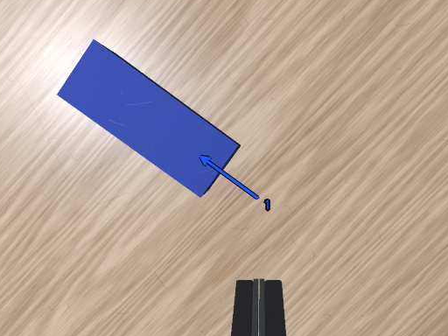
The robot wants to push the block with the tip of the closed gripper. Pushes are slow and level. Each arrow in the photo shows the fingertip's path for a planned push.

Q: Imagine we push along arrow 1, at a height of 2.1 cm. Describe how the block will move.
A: It slides along with almost no turn.
